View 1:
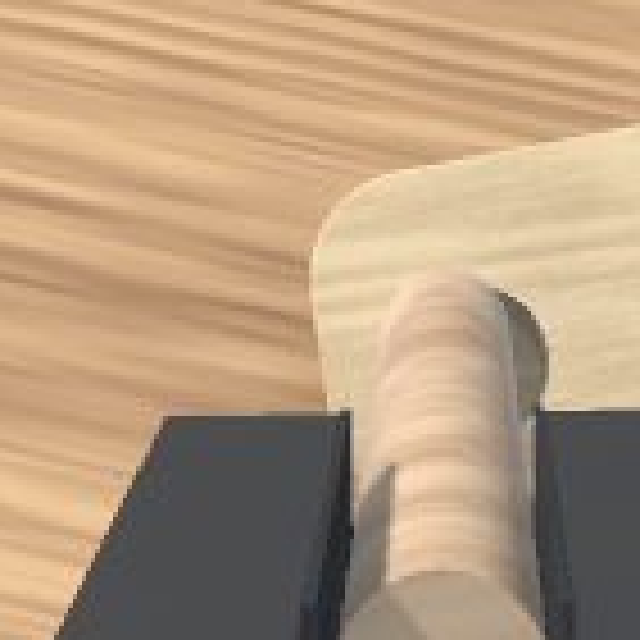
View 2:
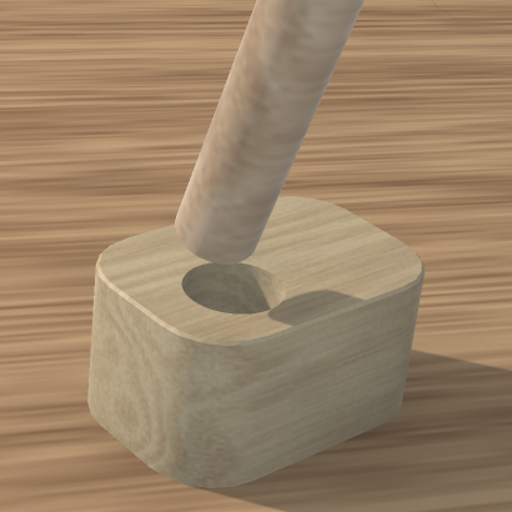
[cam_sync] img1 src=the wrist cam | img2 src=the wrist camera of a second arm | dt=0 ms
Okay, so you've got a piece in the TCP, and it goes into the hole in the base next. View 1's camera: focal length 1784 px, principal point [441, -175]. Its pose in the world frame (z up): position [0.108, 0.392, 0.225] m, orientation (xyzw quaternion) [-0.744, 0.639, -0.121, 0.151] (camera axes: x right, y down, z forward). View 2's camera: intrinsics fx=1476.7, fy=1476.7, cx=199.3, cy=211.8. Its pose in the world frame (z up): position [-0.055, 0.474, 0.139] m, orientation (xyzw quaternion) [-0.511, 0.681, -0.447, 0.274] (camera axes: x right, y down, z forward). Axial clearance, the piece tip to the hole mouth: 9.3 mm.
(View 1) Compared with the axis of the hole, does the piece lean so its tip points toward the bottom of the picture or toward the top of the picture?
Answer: up
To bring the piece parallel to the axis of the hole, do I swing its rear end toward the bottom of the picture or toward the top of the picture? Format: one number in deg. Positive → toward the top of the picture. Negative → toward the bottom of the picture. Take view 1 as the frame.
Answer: 22
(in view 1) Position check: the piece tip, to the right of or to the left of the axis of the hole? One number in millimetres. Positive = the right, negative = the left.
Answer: -2.9
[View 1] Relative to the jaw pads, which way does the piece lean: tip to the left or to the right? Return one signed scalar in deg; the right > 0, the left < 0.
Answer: 0
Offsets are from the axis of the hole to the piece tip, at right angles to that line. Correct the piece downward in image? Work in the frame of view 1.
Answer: Yes
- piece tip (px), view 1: [446, 333]
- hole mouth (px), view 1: [474, 363]
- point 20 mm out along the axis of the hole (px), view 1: [475, 341]
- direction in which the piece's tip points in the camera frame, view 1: [0.01, 0.01, 1.00]
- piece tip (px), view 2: [216, 231]
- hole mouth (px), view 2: [233, 287]
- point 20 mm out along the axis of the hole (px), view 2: [246, 170]
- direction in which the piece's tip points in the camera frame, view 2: [-0.26, 0.66, 0.70]
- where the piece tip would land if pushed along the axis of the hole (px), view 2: [211, 284]
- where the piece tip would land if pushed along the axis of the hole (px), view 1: [447, 343]
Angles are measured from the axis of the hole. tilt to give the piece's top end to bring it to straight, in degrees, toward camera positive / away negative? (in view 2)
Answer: -19°
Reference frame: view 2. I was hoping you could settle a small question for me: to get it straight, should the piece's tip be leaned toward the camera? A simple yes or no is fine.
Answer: Yes
